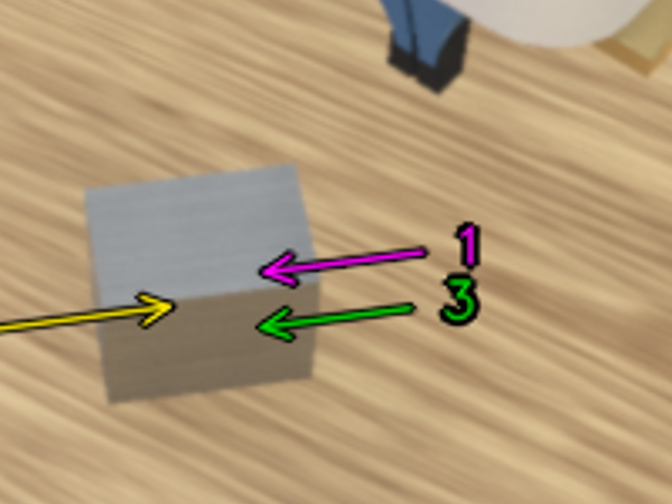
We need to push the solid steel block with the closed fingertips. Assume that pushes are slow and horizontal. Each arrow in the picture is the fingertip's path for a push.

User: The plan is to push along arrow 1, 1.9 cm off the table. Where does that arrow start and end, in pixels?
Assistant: From (422, 252) to (265, 272)

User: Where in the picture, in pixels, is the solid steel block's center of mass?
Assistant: (200, 285)

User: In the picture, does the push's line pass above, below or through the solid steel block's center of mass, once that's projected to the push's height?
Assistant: Through it

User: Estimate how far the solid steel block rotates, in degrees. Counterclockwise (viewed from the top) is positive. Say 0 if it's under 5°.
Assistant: 0
